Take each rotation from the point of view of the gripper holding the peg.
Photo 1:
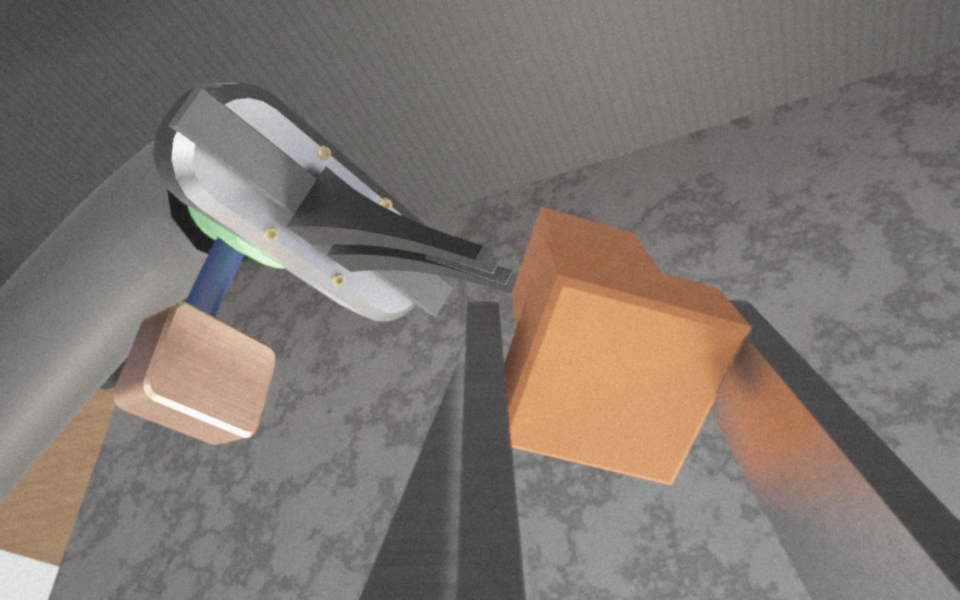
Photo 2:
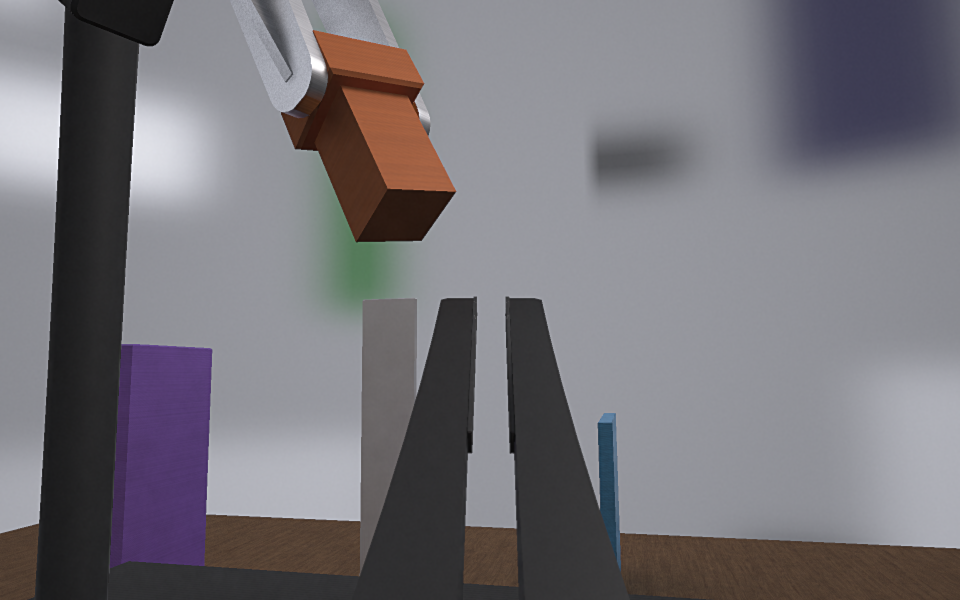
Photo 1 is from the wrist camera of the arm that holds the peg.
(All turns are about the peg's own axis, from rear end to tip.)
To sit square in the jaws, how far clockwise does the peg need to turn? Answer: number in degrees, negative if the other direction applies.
-16
